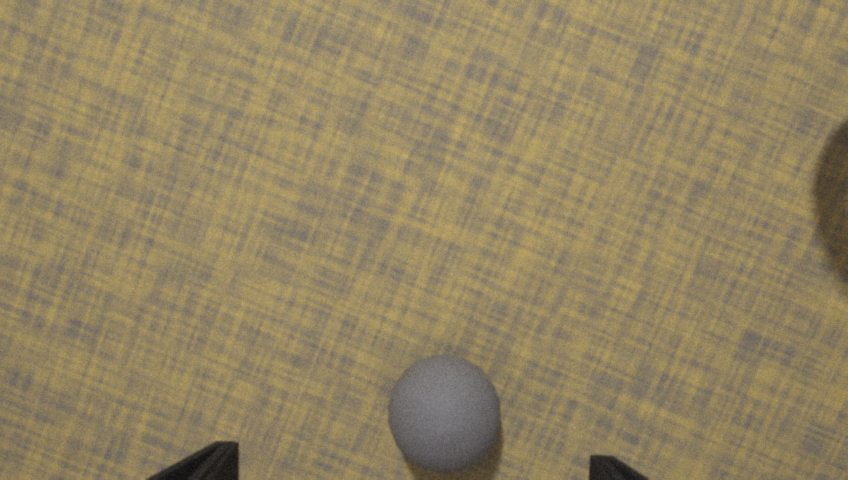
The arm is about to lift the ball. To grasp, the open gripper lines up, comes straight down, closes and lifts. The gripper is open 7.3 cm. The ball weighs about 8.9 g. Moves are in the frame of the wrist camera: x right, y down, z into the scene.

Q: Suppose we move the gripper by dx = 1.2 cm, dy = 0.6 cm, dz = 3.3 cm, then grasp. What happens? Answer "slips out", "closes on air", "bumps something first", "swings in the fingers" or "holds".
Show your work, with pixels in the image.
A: Open fingertips: (326, 432) and (597, 442)
Their height above the table: 1.7 cm
Way in: clear.
The fingers overlap it by 1.4 cm from their tips.
Width at the pads: 2.9 cm
Once gripped, the pads press on it about 15° from head-on.
Weight: about 8.9 g
Center of mass: (444, 412), 0.6 cm horizontally from the middle of where it's gripped
The pads can hold that.
Answer: holds
